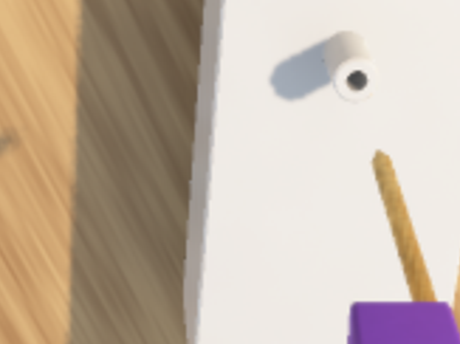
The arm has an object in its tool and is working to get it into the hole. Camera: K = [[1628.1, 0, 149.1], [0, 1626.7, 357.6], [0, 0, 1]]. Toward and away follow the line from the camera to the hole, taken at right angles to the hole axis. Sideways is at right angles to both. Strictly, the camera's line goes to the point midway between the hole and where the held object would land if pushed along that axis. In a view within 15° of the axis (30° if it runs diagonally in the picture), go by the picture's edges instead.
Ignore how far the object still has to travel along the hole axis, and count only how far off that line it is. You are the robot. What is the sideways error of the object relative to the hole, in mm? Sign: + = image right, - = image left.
-0.8 mm

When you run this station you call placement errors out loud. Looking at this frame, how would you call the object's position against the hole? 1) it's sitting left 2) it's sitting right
1

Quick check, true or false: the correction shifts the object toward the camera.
False

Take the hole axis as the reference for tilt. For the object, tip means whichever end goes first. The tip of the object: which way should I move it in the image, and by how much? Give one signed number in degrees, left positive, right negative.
2°

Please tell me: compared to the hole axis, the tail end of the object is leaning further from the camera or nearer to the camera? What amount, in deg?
0°

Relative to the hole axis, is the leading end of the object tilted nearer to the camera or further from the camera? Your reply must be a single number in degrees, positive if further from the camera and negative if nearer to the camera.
0
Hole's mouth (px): [356, 81]
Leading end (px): [377, 150]
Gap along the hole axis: 26.7 mm
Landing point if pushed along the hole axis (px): [347, 76]
